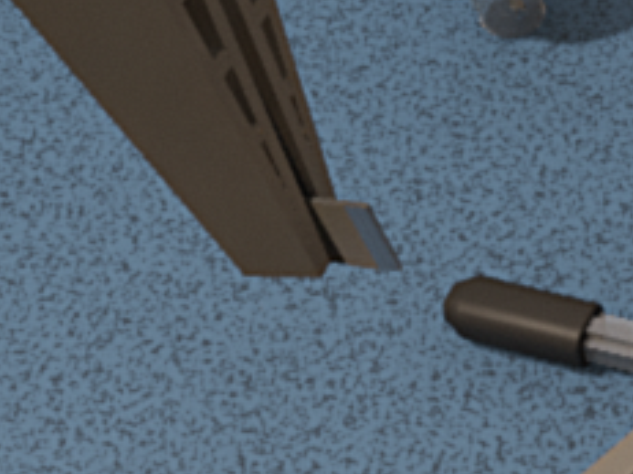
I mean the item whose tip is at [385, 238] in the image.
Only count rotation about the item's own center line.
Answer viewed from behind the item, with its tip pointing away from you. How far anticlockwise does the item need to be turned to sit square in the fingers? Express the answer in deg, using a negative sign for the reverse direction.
5

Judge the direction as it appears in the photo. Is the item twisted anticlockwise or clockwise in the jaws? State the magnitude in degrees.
5 deg anticlockwise
